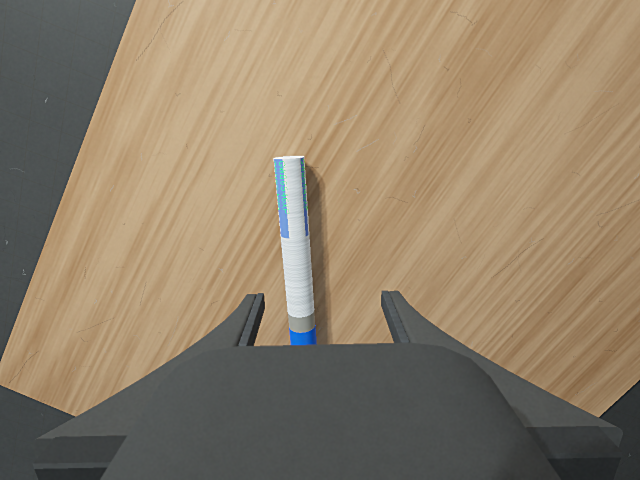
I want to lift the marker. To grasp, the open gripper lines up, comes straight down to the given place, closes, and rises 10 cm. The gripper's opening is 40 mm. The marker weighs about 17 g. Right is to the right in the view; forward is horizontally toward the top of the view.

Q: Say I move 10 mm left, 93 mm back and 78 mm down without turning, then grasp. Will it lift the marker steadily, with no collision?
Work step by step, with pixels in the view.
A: Open fingertips: [274, 370] and [336, 369]
Their height above the table: 7 mm
Way in: clear.
The fingers overlap it by 9 mm from their tips.
Width at the pads: 15 mm
Once gripped, the pads press on it head-on.
Weight: about 17 g
Center of mass: [298, 281], 64 mm horizontally from the middle of where it's gripped
The pads can hold that.
Answer: Yes

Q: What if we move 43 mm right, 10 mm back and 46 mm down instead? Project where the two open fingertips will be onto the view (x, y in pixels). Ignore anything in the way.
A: [369, 272] and [452, 270]

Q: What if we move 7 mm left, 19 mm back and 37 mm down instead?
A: [262, 298] and [348, 296]

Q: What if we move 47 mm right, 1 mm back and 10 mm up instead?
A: [407, 319] and [534, 316]
